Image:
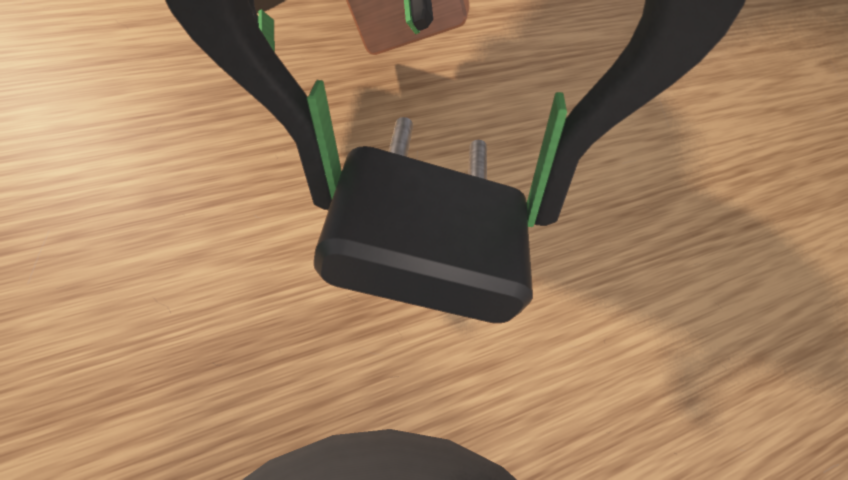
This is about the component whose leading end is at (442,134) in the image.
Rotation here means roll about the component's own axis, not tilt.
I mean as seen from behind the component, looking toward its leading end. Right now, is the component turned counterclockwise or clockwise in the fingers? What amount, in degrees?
clockwise, 16°
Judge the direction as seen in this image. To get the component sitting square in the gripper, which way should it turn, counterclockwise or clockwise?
counterclockwise
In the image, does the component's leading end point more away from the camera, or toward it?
away
